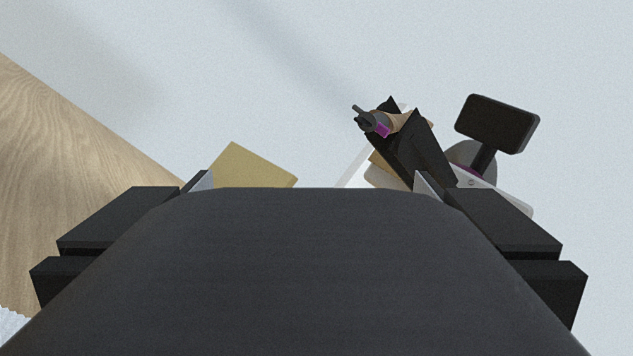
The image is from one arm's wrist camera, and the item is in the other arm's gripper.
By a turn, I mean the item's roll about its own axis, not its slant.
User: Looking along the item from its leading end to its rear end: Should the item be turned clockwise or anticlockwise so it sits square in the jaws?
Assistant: anticlockwise
